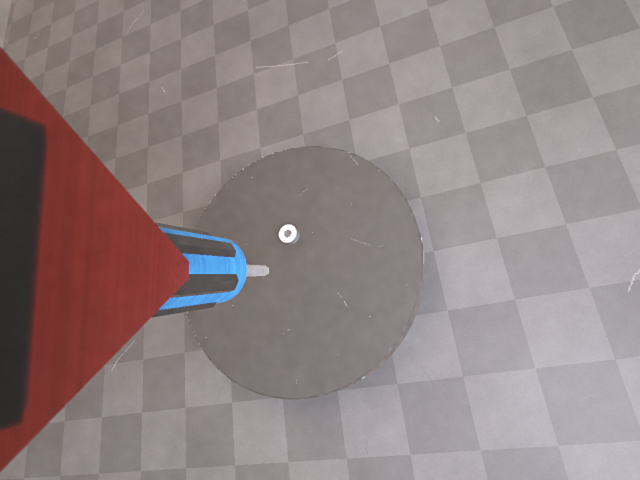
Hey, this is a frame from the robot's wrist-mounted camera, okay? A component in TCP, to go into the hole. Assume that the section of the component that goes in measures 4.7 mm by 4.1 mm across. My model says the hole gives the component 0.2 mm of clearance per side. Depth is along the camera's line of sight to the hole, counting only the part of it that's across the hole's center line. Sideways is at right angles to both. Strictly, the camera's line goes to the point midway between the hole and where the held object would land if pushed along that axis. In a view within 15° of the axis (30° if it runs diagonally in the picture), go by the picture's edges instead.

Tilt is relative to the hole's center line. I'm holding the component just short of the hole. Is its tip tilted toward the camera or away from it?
Away from the camera.
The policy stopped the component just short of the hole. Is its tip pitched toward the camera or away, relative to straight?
Its tip is pitched away from the camera.
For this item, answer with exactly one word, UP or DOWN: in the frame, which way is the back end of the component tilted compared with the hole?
DOWN
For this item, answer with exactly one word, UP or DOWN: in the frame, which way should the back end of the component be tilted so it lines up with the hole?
UP
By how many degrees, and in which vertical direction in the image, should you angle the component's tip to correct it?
8° down
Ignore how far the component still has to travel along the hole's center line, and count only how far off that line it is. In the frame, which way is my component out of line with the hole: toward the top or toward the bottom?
bottom
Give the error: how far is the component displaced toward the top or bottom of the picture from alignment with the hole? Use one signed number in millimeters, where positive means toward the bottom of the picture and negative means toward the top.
+20.3 mm
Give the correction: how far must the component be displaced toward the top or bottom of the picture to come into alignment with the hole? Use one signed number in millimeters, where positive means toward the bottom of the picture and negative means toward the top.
-20.3 mm
